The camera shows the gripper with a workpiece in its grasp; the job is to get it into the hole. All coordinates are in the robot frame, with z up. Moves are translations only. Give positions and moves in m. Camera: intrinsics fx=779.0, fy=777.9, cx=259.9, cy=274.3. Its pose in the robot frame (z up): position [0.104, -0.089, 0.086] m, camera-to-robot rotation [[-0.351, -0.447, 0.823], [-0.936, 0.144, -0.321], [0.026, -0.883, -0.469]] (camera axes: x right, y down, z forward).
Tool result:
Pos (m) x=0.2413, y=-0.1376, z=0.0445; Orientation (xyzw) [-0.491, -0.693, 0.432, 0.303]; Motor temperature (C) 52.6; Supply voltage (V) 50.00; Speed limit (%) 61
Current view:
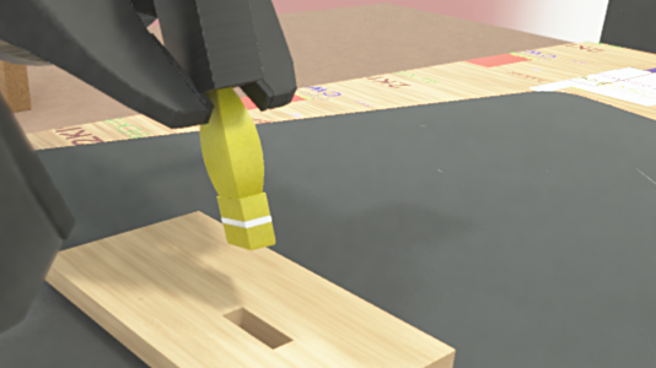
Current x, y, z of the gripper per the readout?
x=0.2413, y=-0.1376, z=0.0445
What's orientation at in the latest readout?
[-0.491, -0.693, 0.432, 0.303]
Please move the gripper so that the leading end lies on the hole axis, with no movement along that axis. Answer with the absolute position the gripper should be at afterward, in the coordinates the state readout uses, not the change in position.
x=0.2301, y=-0.1351, z=0.0445
